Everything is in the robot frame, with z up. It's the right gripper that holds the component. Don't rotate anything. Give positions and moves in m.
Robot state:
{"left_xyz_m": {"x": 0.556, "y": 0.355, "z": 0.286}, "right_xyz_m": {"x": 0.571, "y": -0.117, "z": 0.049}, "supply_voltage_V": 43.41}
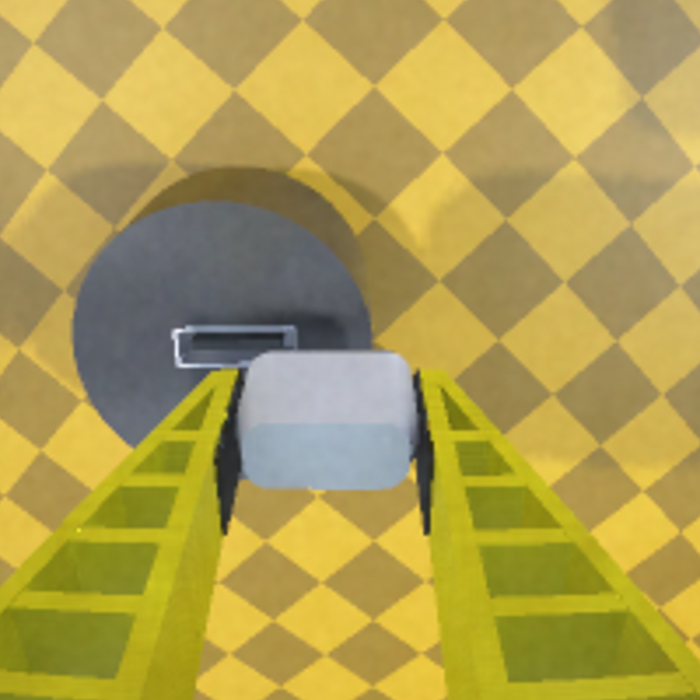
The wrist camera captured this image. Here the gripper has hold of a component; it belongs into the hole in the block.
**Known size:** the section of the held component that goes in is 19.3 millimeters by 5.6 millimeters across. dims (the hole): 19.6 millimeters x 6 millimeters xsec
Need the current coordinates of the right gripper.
{"x": 0.571, "y": -0.117, "z": 0.049}
